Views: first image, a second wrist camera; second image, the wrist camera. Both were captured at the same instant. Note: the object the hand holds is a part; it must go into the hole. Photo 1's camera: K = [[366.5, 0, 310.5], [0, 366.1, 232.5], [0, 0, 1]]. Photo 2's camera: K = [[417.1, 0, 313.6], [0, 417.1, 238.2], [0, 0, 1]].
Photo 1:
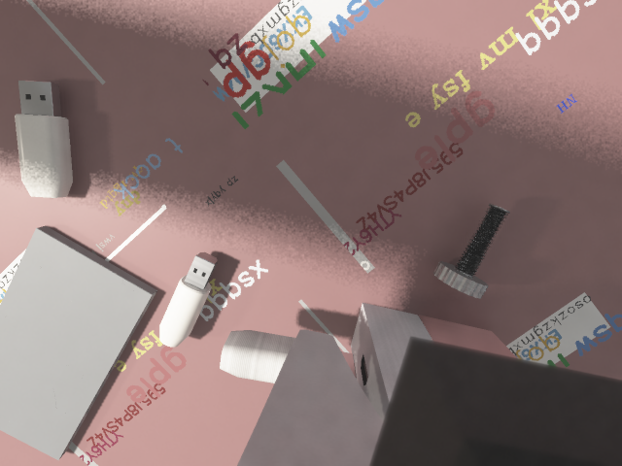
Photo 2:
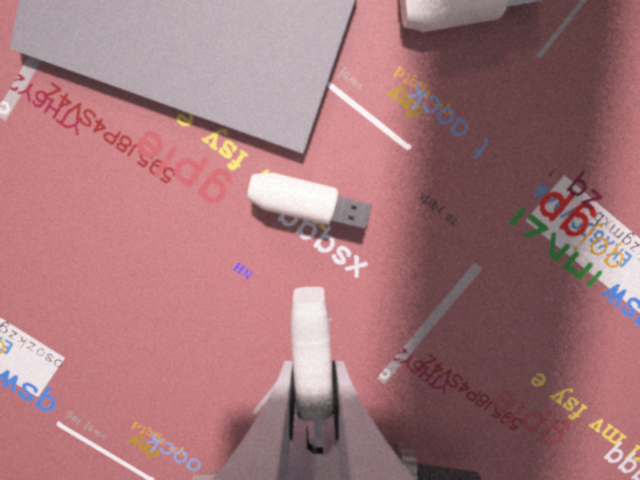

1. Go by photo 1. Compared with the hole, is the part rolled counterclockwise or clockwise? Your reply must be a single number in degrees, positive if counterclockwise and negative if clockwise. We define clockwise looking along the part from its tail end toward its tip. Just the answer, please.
-1

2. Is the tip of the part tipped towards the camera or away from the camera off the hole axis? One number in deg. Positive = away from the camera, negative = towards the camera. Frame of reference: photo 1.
-1

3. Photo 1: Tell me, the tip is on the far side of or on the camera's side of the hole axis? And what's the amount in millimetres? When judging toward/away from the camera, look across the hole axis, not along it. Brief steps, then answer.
Photo 1: tip at (353, 371), hole at (363, 370)
Photo 2: tip at (316, 431), hole at (314, 437)
Let g be the gap along the axis, d the offset away from photo 1's camera, and s the offset downward in photo 1
s ≈ 0.9 mm
In photo 1 it looks 3.2 mm out along the axis: 0.97 g + 0.22 d = 3.2
In photo 2 it looks 0.6 mm across the axis (right is positive): -0.53 d - 0.85 s = 0.6
Solving: g = 3.9 mm, d = -2.6 mm
Answer: Camera's side, 2.6 mm

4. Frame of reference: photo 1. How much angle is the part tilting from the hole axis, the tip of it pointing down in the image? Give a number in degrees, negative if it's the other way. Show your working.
Tip at (353, 371)
30 mm back along its center line: (264, 355)
If it were straight, that would be at (265, 351)
The difference has a component of 4.4 px down in the image
At about 3.21 px/mm, that's 4.4 / 3.21 = 1.4 mm
Its tail end leans asin(1.4 / 30) = 3° that way, so its tip points up in the image
Answer: -3

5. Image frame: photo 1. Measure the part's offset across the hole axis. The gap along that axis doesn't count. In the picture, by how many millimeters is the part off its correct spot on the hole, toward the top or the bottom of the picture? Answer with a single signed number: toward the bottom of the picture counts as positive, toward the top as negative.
+0.9 mm

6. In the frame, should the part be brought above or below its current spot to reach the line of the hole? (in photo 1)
Above

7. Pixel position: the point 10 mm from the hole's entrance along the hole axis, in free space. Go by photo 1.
(335, 364)

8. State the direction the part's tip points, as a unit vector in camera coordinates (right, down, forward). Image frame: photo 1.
[0.99, 0.17, 0.01]

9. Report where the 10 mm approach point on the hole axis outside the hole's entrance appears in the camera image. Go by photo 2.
(314, 407)

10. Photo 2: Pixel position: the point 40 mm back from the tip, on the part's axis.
(309, 304)

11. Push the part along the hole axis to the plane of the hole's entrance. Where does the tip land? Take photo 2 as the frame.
(316, 443)

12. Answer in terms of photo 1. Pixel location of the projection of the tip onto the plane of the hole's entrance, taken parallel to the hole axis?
(365, 373)
